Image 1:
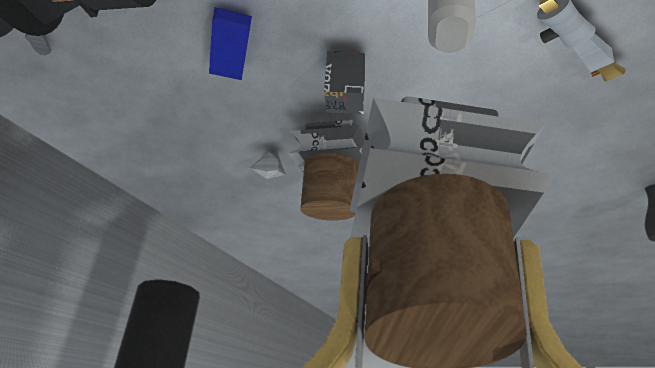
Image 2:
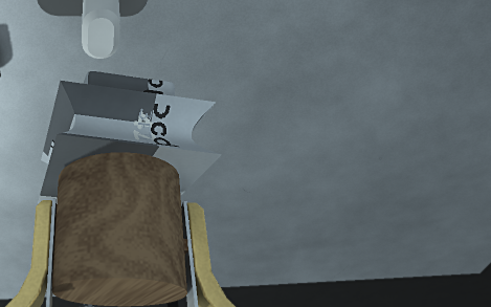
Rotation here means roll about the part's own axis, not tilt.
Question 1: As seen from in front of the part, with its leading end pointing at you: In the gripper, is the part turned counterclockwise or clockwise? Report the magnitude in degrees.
Counterclockwise, 11°

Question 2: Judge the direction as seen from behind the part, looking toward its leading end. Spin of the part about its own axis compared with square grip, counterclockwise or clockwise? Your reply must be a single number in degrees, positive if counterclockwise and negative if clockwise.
-11

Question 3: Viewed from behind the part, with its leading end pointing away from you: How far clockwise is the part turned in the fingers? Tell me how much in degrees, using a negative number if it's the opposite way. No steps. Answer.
11

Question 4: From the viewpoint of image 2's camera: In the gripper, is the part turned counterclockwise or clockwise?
Clockwise
